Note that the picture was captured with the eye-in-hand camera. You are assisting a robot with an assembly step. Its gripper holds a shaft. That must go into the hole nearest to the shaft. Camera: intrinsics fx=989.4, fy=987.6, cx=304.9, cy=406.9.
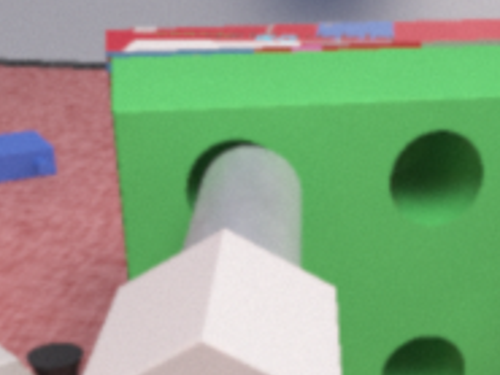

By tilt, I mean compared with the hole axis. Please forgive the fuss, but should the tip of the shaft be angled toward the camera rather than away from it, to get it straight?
Yes

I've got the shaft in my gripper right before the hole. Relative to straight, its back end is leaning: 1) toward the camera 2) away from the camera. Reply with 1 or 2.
1

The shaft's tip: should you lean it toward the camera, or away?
toward

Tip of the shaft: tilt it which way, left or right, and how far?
9° to the left

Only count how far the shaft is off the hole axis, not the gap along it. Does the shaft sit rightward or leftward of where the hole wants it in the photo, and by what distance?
Rightward, 3 mm

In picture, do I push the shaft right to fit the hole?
No

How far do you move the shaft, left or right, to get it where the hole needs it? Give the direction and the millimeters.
3 mm left
